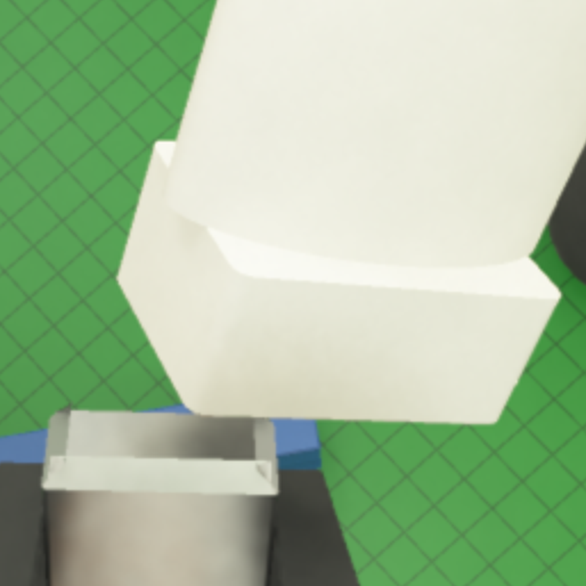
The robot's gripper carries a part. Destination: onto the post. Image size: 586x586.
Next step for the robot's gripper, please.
Swing the part's tail end 14° left and 3° towards the camera, pivoting on its leading end. Turn it 19° clockwise, as seen from its tail end. Move the part 12 mm left and 8 mm towards the camera. Then guide it straight on.

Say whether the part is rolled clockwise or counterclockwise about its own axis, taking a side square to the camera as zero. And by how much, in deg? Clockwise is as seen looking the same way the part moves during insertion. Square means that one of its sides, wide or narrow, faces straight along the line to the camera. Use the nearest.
counterclockwise, 34°

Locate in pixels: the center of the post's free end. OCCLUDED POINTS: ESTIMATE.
[161, 435]

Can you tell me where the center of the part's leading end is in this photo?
[306, 350]

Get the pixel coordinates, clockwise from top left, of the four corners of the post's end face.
[57, 401], [267, 407], [271, 470], [49, 464]

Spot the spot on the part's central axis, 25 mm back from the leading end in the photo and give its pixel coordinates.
[412, 80]

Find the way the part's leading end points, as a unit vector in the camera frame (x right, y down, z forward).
[-0.27, 0.74, 0.62]

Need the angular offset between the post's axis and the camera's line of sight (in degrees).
53°

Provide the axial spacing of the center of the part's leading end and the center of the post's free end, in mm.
4 mm

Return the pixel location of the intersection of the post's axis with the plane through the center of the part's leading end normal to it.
[162, 396]

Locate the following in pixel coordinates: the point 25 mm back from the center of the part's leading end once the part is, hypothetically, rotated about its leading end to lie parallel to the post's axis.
[335, 73]

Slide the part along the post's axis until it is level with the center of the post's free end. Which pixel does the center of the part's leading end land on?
[302, 388]
